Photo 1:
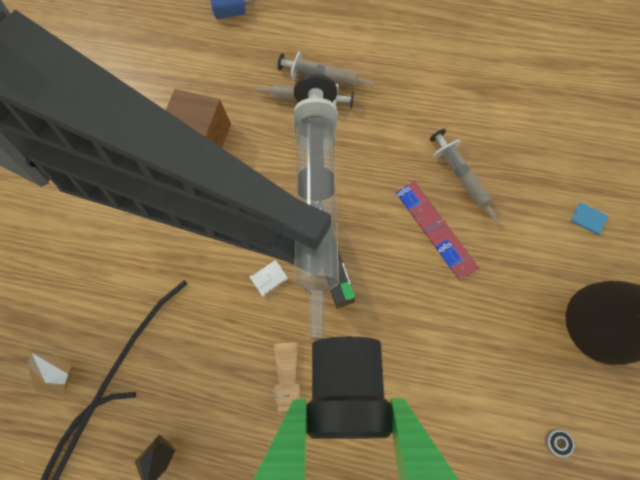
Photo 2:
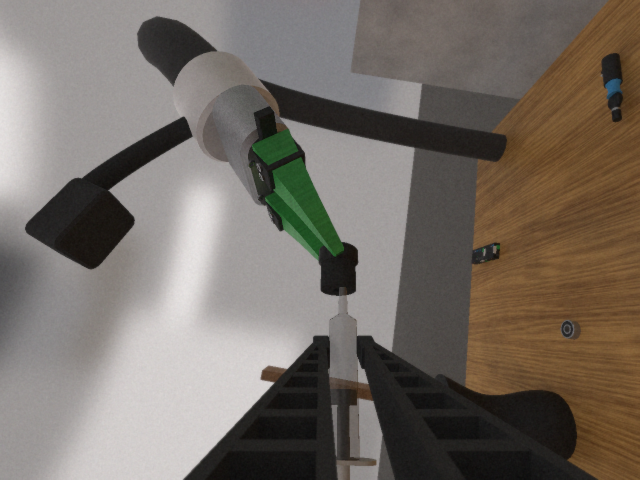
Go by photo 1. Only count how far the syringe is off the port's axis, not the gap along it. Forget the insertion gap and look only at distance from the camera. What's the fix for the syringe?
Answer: Move it toward the camera.
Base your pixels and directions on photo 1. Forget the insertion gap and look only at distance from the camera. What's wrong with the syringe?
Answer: Too far from the camera.
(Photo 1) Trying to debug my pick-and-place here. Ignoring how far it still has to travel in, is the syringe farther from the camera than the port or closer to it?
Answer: Farther
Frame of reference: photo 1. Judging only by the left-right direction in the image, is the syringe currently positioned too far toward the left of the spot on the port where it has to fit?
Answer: Yes
